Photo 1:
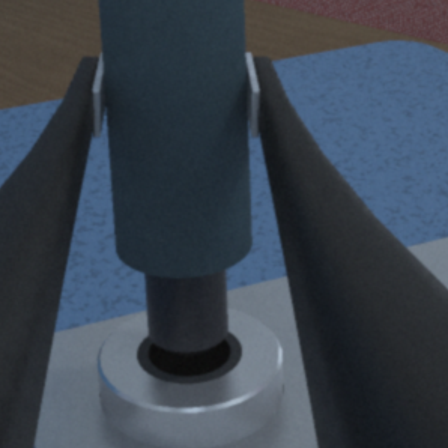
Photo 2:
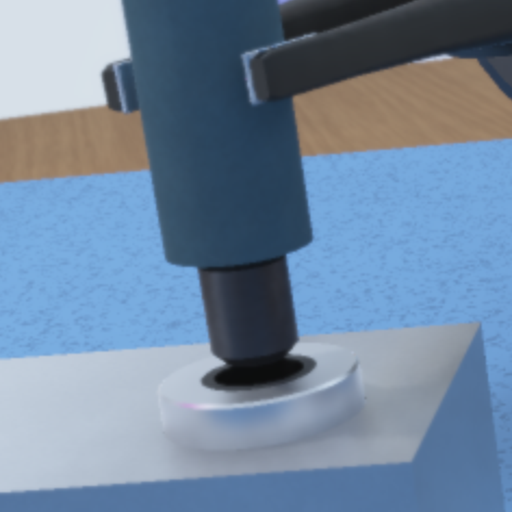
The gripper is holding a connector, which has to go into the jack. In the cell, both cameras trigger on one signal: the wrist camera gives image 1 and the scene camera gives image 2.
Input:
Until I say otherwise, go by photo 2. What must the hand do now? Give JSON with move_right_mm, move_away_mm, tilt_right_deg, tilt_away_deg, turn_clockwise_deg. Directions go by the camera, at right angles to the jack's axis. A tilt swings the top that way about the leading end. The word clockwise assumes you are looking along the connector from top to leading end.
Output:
{"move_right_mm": -0.1, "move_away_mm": -0.1, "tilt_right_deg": 0, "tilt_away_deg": 0, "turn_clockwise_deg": 0}
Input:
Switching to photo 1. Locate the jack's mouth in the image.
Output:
(189, 351)
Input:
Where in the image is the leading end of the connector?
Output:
(188, 339)
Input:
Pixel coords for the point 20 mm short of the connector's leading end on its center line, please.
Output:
(181, 200)
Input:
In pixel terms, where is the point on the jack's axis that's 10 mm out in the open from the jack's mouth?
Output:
(186, 283)
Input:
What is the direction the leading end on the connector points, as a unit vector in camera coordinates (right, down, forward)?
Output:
[0.05, 0.97, 0.25]
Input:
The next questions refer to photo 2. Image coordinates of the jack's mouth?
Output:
(259, 372)
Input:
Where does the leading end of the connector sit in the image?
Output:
(257, 357)
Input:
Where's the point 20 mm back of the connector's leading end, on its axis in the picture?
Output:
(232, 199)
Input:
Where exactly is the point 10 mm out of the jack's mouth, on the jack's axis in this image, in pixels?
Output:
(246, 294)
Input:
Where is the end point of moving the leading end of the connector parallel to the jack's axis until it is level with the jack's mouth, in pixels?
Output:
(259, 372)
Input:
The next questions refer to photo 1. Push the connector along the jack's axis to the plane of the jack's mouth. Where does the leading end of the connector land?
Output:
(189, 352)
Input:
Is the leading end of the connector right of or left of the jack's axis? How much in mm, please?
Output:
0.0 mm
